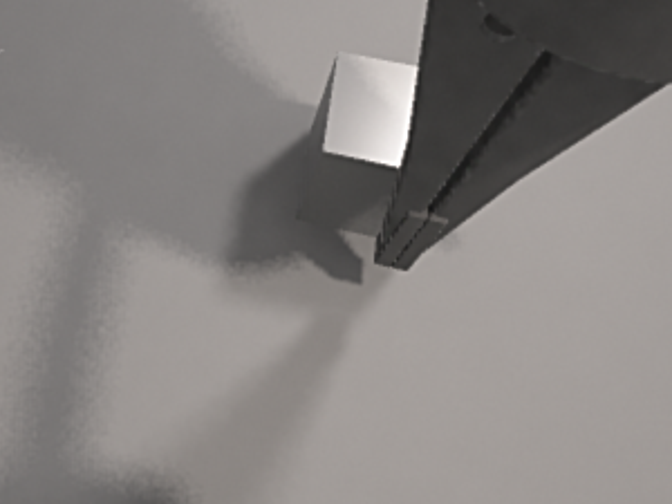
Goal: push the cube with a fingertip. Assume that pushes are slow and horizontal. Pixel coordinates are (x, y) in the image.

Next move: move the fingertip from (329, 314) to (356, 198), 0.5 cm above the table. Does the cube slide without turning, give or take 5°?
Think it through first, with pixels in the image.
In the image, it goes mostly up.
The center of mass is at (377, 151). Projected to the push's height, it's at (363, 177).
The push's line passes through the center of mass.
Pushing up, through the center of mass, slides it with almost no turn.
Answer: Yes
